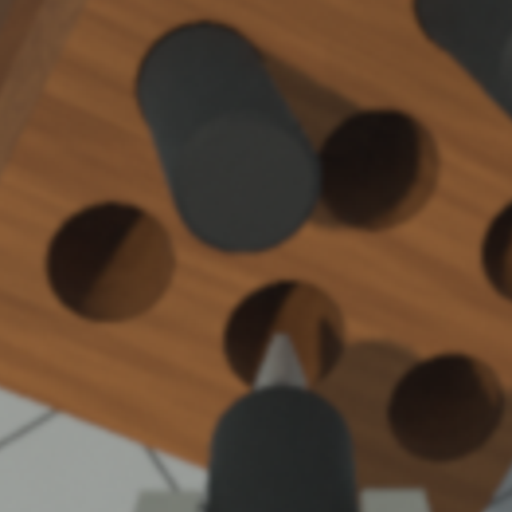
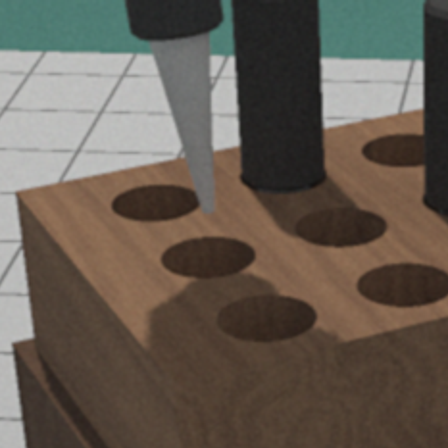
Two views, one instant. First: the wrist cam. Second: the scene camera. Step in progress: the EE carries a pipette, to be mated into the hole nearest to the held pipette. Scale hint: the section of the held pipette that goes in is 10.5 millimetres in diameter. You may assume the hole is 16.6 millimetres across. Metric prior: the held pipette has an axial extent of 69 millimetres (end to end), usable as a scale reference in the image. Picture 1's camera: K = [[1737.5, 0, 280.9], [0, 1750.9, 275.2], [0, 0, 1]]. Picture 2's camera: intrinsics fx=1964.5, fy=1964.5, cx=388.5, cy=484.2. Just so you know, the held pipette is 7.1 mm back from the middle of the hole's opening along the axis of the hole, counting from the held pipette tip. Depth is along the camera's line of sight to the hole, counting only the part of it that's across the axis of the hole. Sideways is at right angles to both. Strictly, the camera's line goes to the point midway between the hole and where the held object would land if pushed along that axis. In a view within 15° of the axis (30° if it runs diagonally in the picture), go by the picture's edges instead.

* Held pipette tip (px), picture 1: (281, 341)
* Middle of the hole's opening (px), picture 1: (284, 338)
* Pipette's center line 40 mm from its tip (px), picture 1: (281, 482)
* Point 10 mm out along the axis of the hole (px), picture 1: (298, 370)
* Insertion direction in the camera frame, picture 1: [-0.17, -0.37, 0.91]
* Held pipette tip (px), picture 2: (208, 211)
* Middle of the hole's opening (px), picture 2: (208, 257)
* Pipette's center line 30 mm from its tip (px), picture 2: (179, 39)
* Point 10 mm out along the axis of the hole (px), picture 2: (204, 204)
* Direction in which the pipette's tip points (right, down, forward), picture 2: [0.12, 0.90, 0.42]
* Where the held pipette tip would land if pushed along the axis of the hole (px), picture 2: (211, 248)
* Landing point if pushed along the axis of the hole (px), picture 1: (272, 319)

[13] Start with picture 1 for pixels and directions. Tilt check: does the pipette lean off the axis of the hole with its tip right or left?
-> Right

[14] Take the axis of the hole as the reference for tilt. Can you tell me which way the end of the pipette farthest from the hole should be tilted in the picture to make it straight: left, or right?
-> Right

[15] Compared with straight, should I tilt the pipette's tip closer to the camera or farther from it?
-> Closer to the camera.

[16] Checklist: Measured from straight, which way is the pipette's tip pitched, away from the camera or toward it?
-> The tip is pitched 6° away from the camera.

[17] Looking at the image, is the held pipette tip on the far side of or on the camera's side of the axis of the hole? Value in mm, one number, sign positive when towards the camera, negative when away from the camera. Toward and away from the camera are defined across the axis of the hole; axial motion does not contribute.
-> 3

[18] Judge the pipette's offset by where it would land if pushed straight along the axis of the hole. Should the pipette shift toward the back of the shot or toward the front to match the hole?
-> Toward the back

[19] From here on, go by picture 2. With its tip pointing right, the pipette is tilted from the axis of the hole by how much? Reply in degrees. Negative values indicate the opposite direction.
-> 5

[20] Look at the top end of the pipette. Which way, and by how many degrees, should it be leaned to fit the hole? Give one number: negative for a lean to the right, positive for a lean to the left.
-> -5°

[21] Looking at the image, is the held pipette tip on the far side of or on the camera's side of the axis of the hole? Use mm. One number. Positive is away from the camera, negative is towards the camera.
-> 3

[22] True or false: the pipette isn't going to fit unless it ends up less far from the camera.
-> True
